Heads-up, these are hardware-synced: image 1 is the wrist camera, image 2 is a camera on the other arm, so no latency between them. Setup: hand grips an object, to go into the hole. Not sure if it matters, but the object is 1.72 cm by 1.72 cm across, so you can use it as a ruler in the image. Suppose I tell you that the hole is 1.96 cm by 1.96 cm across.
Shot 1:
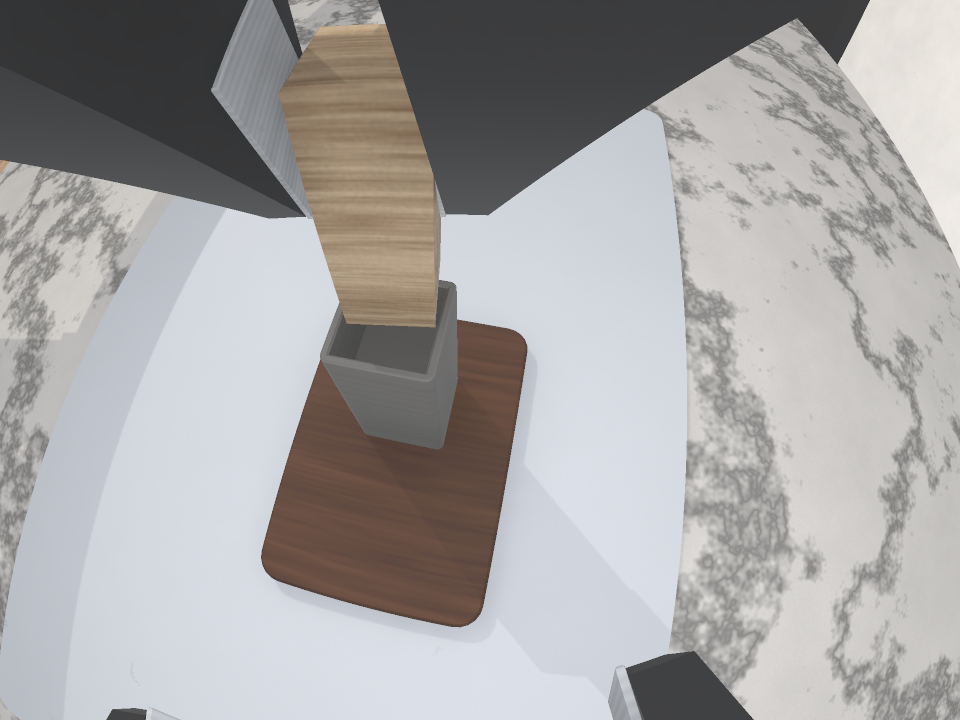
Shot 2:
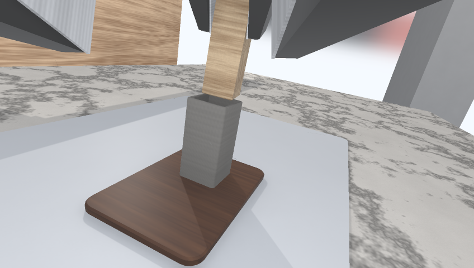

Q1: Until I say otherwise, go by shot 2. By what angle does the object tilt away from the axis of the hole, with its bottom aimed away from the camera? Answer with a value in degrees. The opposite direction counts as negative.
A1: +1
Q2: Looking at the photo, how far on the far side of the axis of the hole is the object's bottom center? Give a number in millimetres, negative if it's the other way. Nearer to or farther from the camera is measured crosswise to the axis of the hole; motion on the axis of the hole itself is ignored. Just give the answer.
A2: +5
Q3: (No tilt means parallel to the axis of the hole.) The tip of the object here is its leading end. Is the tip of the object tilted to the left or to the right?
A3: The tip is tilted to the left.
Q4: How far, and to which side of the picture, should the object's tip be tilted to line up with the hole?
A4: 2° to the right
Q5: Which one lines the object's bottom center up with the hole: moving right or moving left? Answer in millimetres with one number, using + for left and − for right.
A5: +2
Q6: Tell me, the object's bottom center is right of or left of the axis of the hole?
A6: right
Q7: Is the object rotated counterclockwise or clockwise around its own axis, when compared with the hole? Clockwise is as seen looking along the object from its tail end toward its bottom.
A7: counterclockwise
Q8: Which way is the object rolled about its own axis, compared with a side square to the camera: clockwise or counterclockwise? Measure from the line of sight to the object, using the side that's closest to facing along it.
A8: clockwise
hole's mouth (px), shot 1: (389, 319)
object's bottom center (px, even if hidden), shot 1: (395, 289)
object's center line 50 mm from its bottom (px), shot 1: (369, 63)
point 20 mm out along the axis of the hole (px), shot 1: (373, 256)
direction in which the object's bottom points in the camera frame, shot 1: [-0.07, 0.44, 0.90]
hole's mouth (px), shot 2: (216, 99)
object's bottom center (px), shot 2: (221, 94)
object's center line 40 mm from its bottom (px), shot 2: (235, 18)
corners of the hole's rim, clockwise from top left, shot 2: (191, 97), (209, 93), (239, 101), (224, 106)
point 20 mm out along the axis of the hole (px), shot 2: (221, 61)
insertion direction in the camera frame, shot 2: [-0.17, 0.93, 0.34]
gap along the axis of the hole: 2 mm
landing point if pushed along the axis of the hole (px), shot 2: (220, 98)
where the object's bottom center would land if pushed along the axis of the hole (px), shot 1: (396, 295)
